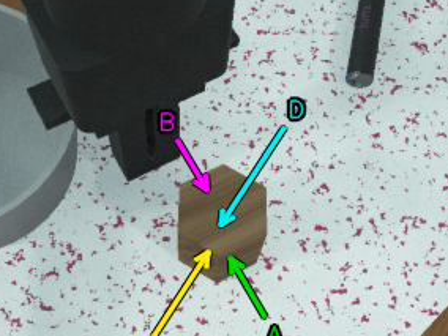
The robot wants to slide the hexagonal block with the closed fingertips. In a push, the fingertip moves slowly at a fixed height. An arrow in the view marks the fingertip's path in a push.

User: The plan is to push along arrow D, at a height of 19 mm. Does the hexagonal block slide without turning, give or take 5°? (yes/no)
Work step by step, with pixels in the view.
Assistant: The push goes from [283, 128] to [221, 224].
In the view, it goes mostly down.
The center of mass is at [219, 225].
The push's line passes through the center of mass.
Pushing down, through the center of mass, slides it with almost no turn.
Answer: yes
